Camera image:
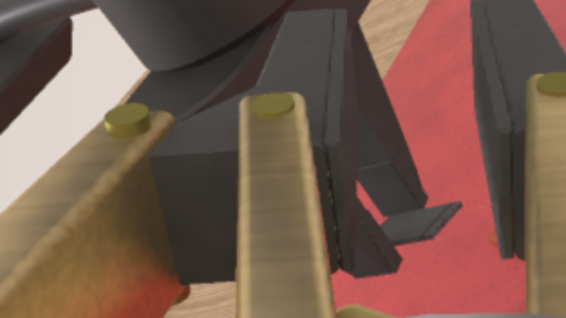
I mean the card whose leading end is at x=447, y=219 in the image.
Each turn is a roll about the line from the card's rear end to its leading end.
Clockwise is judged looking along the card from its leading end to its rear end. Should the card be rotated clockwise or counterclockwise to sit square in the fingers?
counterclockwise
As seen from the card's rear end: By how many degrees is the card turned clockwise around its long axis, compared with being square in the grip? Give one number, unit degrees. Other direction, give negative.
-17
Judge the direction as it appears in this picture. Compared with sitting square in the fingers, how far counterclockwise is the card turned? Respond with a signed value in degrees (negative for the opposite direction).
-17
